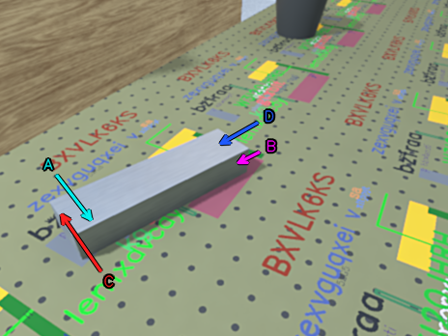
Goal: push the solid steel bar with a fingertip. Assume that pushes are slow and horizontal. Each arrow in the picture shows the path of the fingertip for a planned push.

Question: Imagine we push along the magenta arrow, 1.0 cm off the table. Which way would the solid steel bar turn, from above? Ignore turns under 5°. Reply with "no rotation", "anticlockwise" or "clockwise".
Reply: no rotation
